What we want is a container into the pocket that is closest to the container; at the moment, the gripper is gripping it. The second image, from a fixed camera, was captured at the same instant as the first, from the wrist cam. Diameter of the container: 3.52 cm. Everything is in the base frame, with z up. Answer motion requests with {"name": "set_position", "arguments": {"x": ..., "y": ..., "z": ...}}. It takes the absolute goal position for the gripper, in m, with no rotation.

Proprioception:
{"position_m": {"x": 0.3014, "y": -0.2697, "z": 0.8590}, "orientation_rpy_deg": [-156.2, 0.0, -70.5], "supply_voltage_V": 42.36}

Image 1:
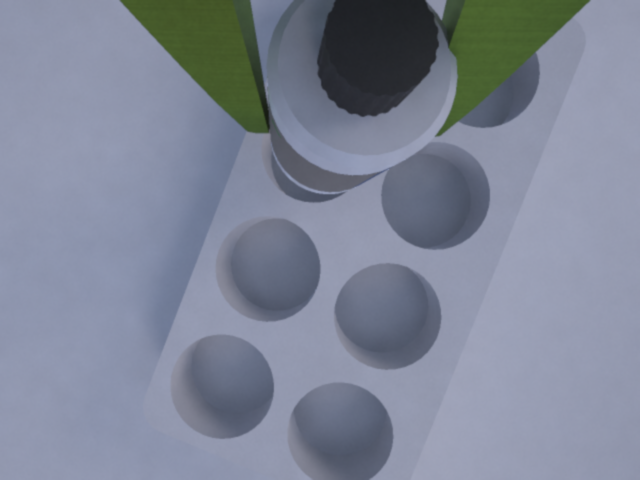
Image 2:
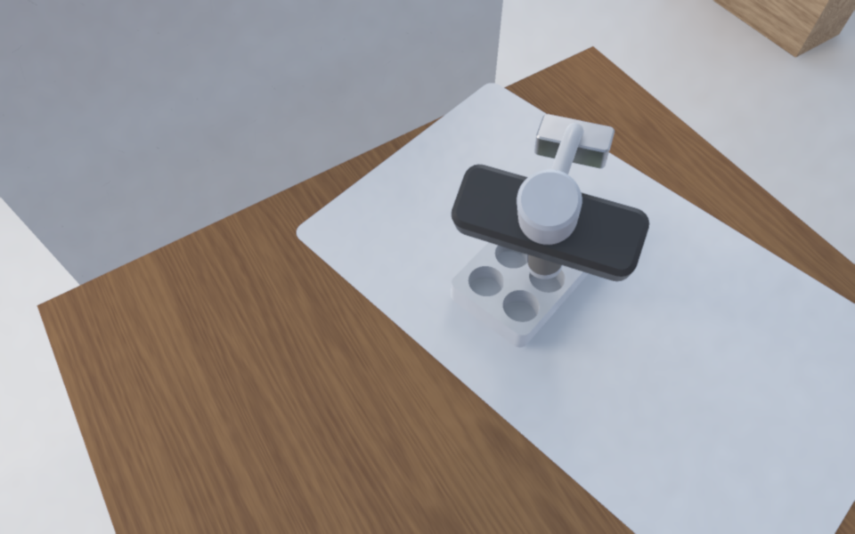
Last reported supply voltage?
42.36 V
